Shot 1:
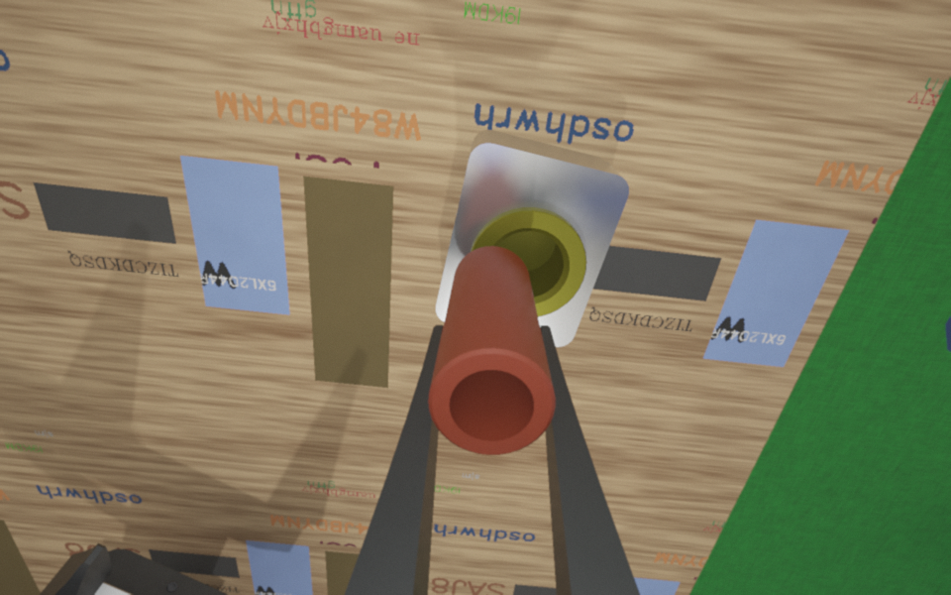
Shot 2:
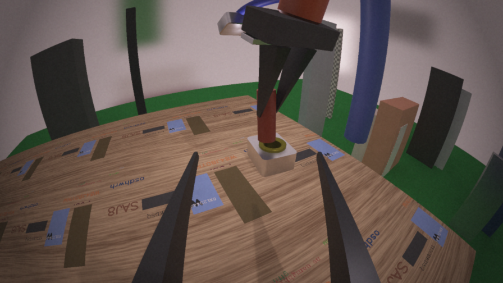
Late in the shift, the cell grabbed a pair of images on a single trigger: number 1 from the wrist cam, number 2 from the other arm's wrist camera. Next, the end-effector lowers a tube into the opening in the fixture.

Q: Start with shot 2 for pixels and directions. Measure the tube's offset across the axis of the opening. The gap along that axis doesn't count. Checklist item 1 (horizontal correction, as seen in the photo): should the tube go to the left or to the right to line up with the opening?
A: Right
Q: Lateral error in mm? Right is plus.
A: -10 mm
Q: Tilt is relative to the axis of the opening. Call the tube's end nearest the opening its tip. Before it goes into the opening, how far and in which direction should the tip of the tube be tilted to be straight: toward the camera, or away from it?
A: 3.8° away from the camera
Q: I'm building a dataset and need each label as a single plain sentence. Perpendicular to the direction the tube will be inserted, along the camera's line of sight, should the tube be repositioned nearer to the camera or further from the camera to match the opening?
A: It should be repositioned further from the camera.
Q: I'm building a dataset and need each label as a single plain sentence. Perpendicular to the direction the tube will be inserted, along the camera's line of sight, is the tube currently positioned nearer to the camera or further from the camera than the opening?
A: It is positioned nearer to the camera.
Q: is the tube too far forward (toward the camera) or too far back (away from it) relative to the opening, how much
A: too far forward, 10 mm
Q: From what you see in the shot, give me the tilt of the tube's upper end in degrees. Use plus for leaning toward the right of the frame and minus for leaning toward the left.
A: -3.2°
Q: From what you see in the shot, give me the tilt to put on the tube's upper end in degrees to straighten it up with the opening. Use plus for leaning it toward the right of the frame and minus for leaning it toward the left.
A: 3.2°
